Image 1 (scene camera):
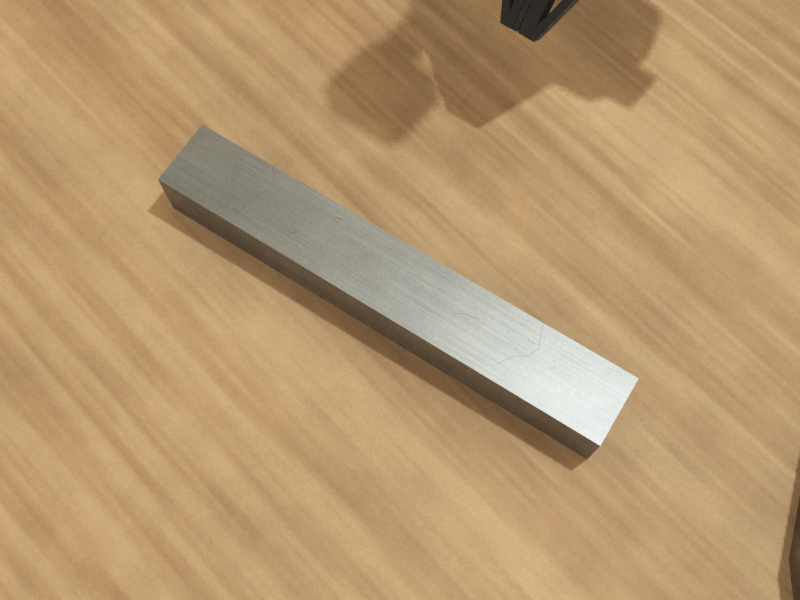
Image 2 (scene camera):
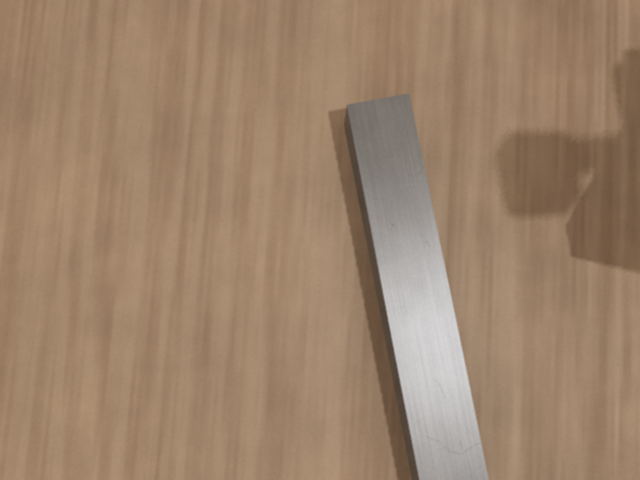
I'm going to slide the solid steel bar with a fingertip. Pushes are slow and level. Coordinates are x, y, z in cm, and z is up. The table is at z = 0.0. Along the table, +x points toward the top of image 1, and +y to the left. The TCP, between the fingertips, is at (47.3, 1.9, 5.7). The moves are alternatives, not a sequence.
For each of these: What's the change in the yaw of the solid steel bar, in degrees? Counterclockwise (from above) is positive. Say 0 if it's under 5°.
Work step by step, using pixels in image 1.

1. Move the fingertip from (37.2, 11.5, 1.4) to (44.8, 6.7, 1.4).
Center of mass: (388, 287)
Path: (262, 328) to (393, 148)
Looking along the push, its line passes 3.0 cm left of the center of mass.
Pushing on the left turns it clockwise.
Answer: -44

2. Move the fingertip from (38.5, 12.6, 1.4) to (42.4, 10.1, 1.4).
Center of mass: (388, 287)
Path: (236, 296) to (304, 203)
Looking along the push, its line passes 4.7 cm left of the center of mass.
Pushing on the left turns it clockwise.
Answer: -23
